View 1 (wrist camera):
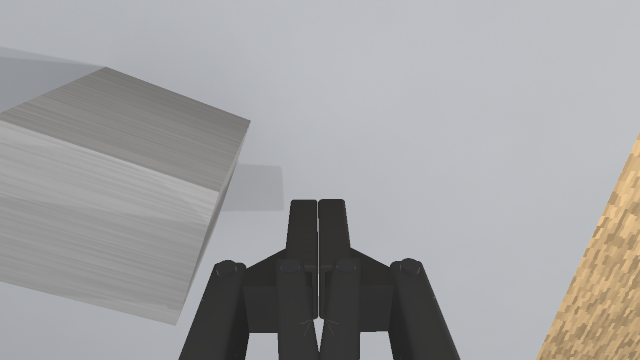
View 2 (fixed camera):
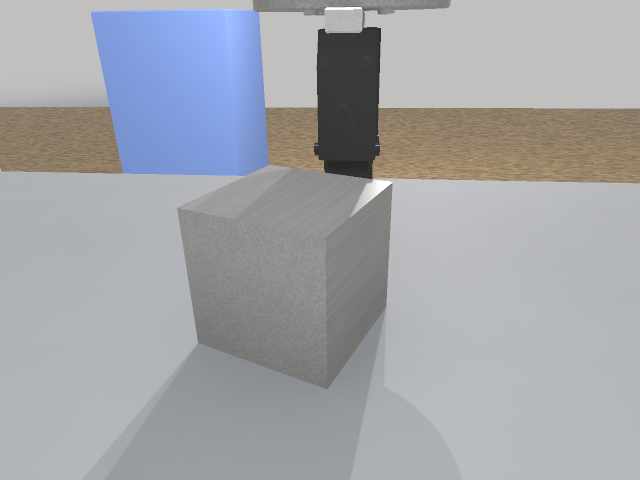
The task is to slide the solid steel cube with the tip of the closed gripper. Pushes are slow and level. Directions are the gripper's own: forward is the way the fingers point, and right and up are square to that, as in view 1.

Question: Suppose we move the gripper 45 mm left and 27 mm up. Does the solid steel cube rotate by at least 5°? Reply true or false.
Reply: true

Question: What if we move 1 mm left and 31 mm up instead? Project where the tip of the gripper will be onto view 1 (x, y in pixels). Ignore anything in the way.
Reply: (312, 134)
